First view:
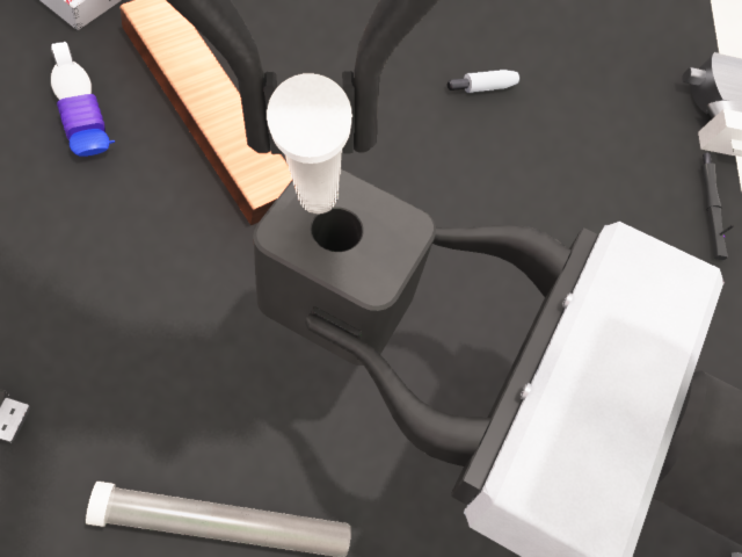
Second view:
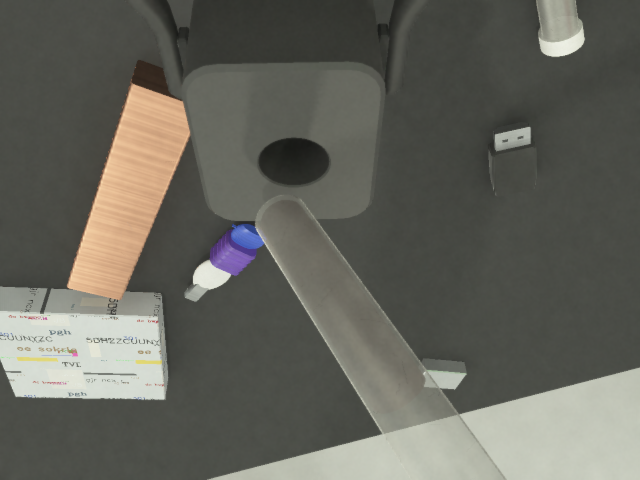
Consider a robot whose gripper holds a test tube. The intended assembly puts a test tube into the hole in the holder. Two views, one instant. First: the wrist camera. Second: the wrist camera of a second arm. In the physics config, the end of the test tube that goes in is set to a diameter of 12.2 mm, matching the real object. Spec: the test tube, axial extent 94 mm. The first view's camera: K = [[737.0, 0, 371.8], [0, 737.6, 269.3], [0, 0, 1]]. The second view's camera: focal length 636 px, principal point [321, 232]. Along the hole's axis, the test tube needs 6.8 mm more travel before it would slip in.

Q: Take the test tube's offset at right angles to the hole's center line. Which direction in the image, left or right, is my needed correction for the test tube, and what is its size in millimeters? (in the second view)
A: Right, 3.4 mm
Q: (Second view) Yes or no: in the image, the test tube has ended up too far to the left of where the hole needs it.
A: Yes
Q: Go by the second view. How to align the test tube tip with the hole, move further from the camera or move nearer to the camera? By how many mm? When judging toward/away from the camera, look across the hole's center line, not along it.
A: Nearer, 9.4 mm
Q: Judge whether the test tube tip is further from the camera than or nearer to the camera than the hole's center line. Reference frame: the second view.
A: Further
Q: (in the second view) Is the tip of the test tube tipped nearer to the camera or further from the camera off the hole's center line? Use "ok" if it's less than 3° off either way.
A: Further
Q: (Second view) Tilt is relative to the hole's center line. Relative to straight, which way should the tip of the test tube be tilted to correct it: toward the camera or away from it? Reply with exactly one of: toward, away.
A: toward
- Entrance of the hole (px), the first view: [336, 229]
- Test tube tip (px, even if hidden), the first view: [318, 194]
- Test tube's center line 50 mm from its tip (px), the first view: [314, 162]
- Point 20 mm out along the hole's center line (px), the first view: [341, 191]
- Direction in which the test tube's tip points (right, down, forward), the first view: [-0.06, 0.04, 1.00]
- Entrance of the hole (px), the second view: [294, 163]
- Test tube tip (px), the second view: [278, 214]
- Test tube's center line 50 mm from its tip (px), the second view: [394, 385]
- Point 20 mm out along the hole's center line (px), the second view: [295, 238]
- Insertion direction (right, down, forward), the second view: [-0.03, -0.81, 0.58]
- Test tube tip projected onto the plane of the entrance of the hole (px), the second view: [279, 191]
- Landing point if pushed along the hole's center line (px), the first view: [317, 206]
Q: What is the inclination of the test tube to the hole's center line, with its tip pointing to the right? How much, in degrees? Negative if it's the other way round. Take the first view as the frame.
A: +1
